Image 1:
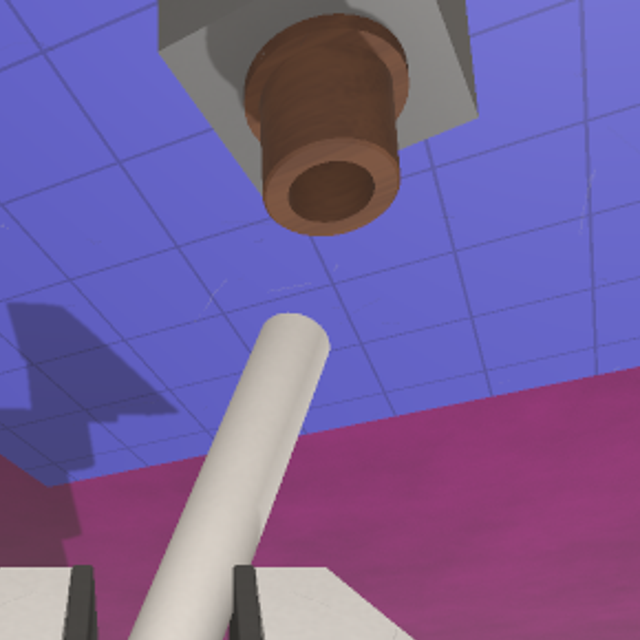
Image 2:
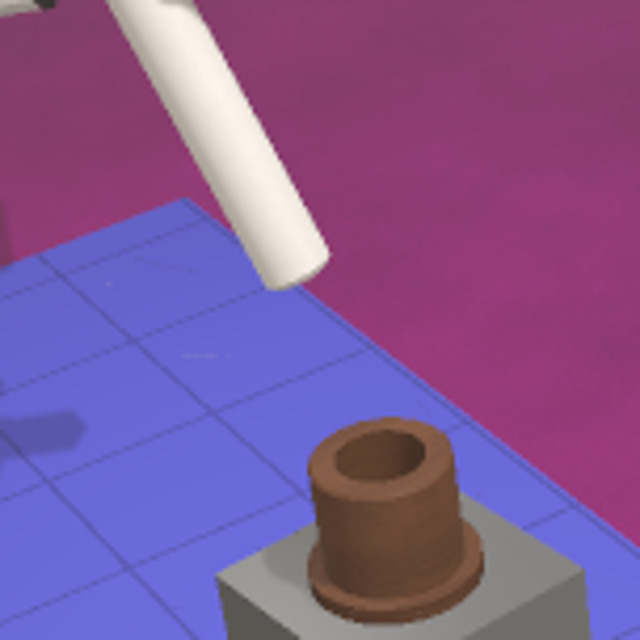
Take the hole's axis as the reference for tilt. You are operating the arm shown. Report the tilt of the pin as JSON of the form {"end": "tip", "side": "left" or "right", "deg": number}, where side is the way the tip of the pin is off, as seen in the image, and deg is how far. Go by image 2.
{"end": "tip", "side": "right", "deg": 19}
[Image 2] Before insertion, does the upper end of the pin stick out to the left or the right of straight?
left
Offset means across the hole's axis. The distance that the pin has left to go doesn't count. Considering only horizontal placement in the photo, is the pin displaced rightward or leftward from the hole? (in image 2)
It's displaced leftward.
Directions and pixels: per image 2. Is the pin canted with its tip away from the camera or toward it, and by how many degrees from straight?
Tip toward the camera, 15°
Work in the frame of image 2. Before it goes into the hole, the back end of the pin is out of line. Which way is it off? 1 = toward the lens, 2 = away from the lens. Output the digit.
2
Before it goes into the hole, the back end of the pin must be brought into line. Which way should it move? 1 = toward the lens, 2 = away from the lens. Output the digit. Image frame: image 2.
1
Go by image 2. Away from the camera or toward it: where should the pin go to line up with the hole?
Toward it
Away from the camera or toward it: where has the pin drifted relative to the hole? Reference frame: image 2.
Away from it
